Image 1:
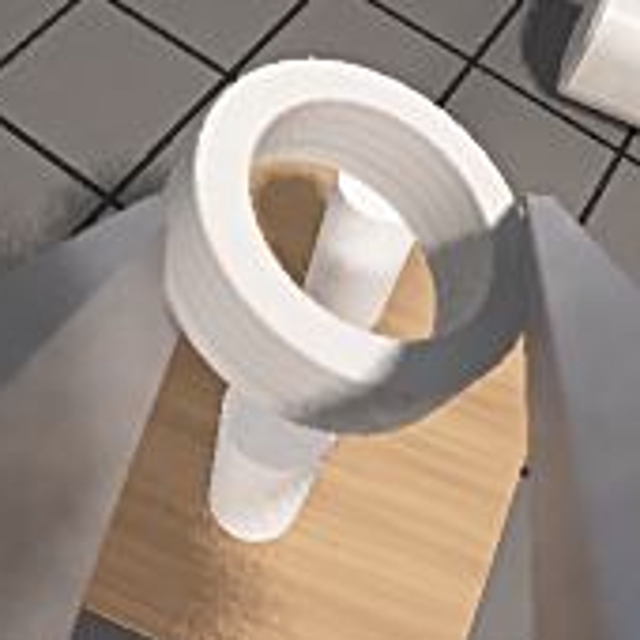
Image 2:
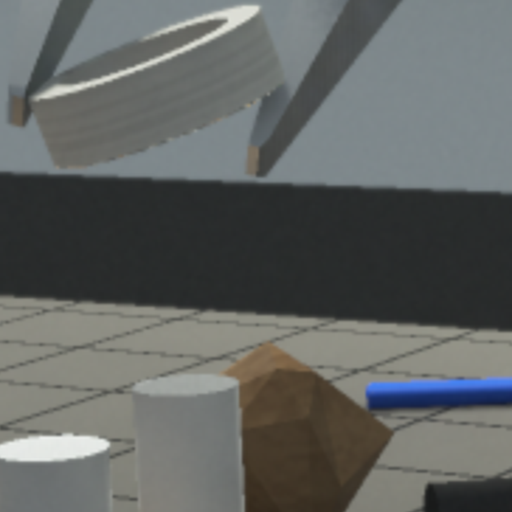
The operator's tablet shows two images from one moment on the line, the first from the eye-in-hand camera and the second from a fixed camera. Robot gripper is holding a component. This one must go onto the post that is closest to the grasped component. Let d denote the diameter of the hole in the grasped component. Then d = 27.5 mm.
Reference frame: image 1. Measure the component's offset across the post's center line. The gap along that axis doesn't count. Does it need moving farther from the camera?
No.
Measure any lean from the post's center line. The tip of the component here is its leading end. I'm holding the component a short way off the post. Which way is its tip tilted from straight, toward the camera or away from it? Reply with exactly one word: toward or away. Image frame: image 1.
toward
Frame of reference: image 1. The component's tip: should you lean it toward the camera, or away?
away
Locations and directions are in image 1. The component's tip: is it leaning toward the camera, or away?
toward
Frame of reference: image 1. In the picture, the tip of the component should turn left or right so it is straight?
right
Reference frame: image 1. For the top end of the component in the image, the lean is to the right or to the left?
right
